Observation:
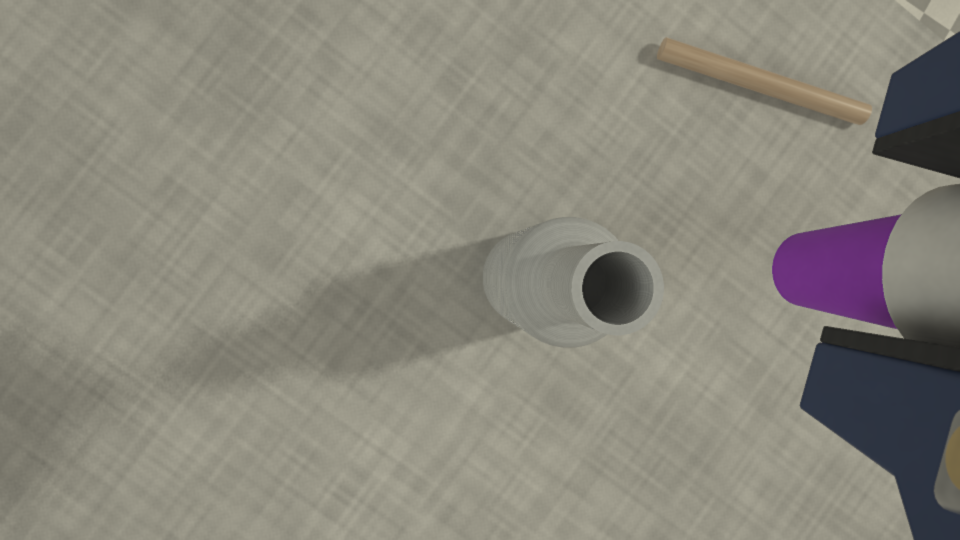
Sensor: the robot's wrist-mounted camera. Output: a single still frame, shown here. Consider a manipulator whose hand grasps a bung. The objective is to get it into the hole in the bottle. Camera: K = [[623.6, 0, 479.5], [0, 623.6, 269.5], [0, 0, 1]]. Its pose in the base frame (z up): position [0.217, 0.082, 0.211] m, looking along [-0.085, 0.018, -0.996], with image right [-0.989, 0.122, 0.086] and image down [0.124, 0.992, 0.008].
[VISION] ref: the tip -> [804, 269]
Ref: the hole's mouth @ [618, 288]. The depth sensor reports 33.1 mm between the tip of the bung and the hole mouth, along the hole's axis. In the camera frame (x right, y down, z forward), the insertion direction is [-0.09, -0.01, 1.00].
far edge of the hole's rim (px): [653, 290]
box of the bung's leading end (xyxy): [772, 232, 835, 305]
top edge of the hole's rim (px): [620, 251]
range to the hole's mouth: 11.8 cm
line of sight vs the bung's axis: 40.3°
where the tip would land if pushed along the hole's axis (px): [697, 268]
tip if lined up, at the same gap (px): [694, 297]
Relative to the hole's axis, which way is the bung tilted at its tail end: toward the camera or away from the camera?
away
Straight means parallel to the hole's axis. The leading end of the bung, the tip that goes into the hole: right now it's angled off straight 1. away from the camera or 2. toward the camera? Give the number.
2
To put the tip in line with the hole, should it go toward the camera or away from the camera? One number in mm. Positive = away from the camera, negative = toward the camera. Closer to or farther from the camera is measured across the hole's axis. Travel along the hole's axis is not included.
-15.0
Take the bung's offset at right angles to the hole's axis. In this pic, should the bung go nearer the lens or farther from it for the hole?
Nearer
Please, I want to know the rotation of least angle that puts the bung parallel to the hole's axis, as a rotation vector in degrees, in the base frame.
[2, 8, 0]
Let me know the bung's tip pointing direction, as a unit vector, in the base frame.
[0.13, -0.03, -0.99]
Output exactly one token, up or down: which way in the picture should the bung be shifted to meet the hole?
down
